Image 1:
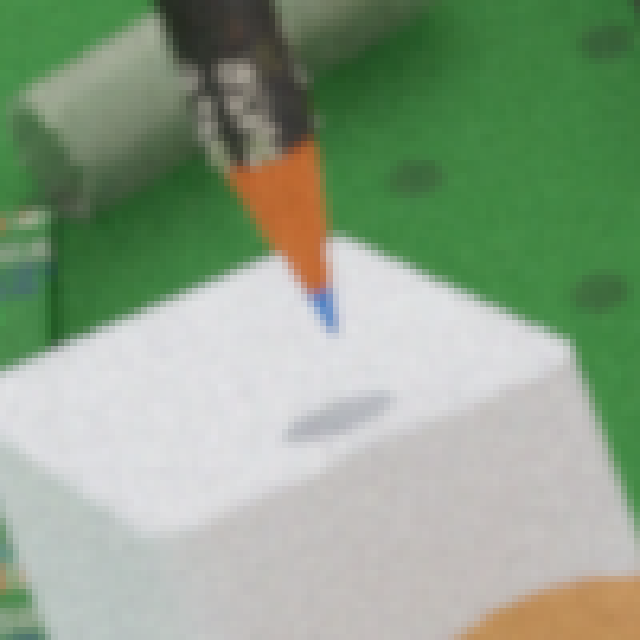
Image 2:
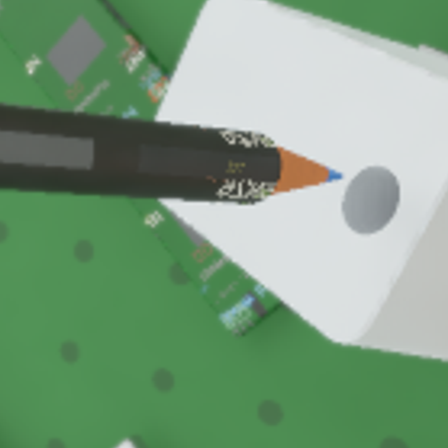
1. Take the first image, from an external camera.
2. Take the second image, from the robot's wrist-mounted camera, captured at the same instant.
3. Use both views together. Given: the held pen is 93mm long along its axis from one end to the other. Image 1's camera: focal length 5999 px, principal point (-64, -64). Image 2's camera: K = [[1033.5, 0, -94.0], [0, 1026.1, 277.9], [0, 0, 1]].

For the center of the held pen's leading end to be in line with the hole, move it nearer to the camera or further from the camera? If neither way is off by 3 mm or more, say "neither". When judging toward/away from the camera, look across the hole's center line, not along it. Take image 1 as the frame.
neither
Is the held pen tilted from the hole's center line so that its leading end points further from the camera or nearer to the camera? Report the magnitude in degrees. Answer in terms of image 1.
12 degrees further
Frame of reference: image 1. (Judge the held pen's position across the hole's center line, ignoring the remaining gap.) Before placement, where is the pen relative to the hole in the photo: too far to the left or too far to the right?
It's too far to the right.
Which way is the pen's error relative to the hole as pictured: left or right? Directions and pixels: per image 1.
Right
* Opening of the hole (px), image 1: (339, 417)
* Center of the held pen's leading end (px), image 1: (334, 333)
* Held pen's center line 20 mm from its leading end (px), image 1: (262, 136)
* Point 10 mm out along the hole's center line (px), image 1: (300, 311)
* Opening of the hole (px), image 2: (370, 200)
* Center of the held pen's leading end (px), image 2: (340, 176)
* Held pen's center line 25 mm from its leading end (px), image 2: (225, 166)
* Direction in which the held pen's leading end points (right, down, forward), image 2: [0.84, 0.00, 0.54]
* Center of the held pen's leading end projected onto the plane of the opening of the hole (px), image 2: (374, 184)
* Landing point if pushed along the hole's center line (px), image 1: (361, 405)
